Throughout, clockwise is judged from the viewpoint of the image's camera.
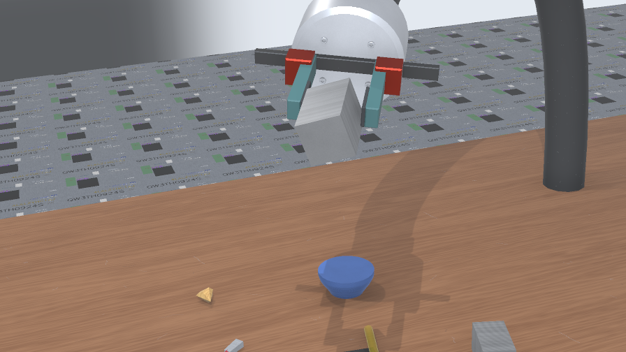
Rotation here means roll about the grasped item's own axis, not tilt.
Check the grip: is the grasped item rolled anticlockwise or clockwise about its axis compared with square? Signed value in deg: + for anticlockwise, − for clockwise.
22
